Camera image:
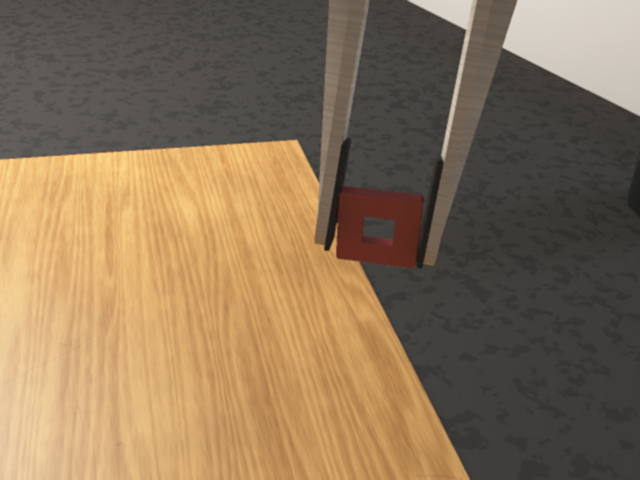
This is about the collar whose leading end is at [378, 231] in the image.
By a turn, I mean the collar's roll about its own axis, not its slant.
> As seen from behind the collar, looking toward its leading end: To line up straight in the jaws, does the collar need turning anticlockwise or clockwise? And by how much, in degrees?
anticlockwise, 4.5°

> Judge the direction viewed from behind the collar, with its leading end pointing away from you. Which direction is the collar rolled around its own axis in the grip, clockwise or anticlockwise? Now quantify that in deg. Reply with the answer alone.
clockwise, 4.5°
